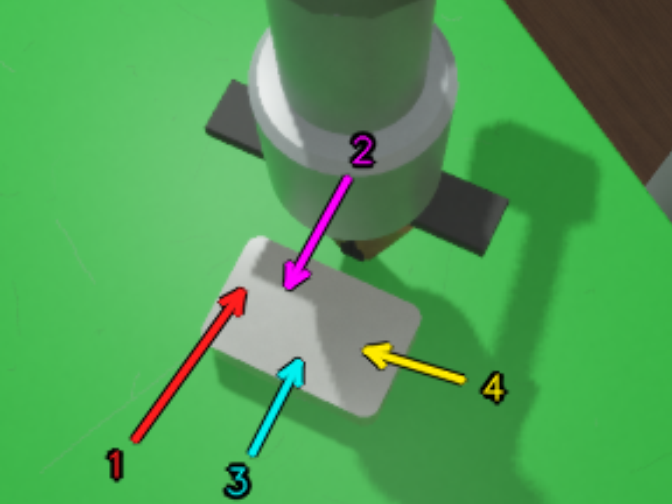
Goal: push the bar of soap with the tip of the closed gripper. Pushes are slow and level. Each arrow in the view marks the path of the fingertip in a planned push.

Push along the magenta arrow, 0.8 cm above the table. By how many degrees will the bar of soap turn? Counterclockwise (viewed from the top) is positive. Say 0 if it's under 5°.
12
